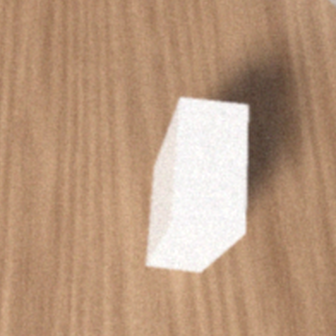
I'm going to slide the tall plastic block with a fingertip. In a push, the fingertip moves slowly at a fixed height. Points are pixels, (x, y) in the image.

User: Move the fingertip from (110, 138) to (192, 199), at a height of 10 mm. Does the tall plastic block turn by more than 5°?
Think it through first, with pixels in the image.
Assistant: In the image, it goes mostly right.
The center of mass is at (191, 193). Projected to the push's height, it's at (181, 210).
The push's line passes above the center of mass.
Pushing right, above the center of mass, turns it clockwise.
Answer: Yes.
